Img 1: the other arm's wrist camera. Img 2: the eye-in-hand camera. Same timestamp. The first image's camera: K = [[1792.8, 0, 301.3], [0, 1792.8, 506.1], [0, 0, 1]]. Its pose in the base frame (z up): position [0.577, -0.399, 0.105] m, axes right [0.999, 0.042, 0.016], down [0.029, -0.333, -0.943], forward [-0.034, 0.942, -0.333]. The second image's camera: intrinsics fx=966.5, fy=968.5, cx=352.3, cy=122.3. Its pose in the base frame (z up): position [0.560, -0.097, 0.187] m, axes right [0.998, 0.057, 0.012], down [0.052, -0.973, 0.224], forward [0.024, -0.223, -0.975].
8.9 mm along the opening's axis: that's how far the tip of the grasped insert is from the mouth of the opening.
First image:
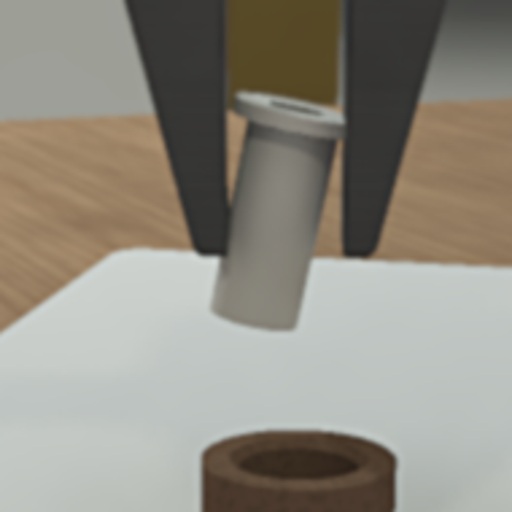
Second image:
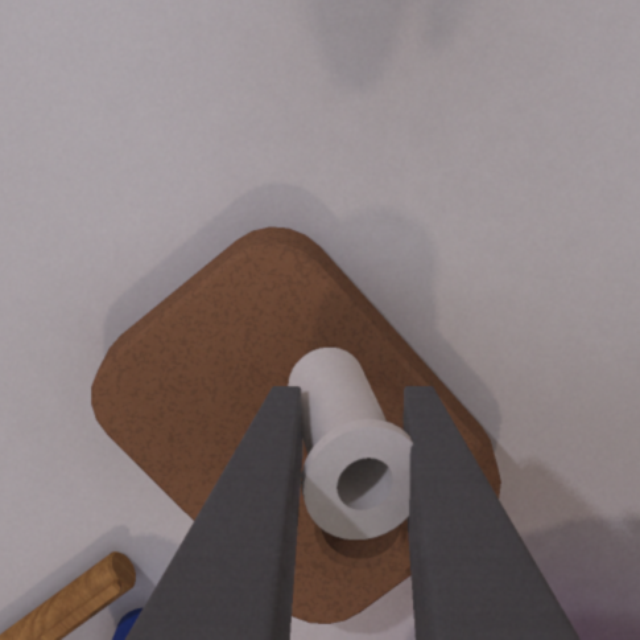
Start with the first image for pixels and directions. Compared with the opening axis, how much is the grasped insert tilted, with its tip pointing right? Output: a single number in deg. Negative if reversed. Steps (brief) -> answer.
Tip at (253, 317)
20 mm back along its center line: (285, 167)
If it were straight, that would be at (254, 164)
The difference has a component of 30.8 px right
At about 7.85 px/mm, that's 30.8 / 7.85 = 3.9 mm
Its rear end leans asin(3.9 / 20) = 11° that way, so its tip points left
Answer: -11
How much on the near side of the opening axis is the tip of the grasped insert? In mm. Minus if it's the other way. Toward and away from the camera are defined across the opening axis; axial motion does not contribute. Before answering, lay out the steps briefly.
The first image: tip at (253, 317), opening at (298, 458)
The second image: tip at (326, 382), opening at (361, 527)
Let g be the gap along the axis, d the offset away from the first image's camera, and s the offset to the right in the first image
s ≈ -5.8 mm
In the first image it looks 18.3 mm out along the axis: 0.95 g + 0.31 d = 18.3
In the second image it looks -20.8 mm out along the axis: 0.58 g - 0.81 d + 0.03 s = -20.8
Solving: g = 8.9 mm, d = 31.8 mm
Answer: -31.8
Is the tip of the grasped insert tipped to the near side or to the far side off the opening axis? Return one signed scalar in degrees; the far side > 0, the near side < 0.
0
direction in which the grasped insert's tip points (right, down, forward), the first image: [-0.21, 0.92, 0.32]
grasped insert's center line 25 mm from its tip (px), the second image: (360, 473)
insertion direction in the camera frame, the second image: [-0.01, -0.22, 0.97]
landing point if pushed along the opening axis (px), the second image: (326, 356)
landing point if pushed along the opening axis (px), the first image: (252, 383)
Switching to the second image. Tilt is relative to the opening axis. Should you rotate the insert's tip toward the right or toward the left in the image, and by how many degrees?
Toward the right, 11°
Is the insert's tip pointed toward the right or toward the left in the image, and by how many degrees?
Toward the left, 11°
